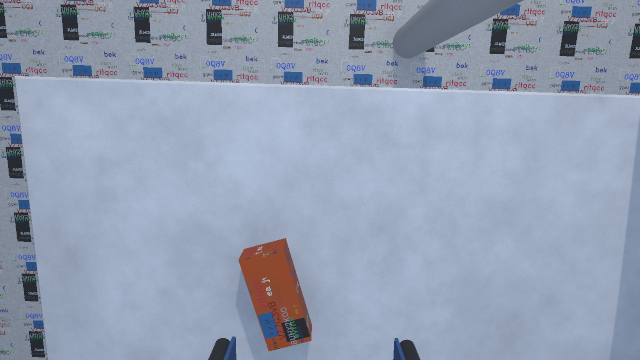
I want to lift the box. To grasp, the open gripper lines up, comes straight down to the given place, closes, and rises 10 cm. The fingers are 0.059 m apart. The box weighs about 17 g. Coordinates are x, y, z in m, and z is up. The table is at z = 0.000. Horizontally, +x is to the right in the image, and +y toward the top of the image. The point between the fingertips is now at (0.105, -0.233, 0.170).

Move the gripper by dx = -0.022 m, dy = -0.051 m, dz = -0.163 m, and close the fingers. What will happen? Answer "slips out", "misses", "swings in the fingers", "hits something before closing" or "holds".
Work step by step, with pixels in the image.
Open fingertips: (253, 285) and (325, 286)
Their height above the table: 0.007 m
Way in: a finger hits the box at (250, 295).
Answer: hits something before closing

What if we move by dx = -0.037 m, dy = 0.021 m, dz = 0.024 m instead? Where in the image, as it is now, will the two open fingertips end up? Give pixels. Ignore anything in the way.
(94, 346) and (288, 348)

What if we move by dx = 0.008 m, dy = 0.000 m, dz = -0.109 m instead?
(283, 251) and (373, 252)

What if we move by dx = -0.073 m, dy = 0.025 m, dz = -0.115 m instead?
(161, 212) and (250, 213)

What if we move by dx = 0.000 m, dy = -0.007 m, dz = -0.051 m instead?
(258, 305) and (373, 306)
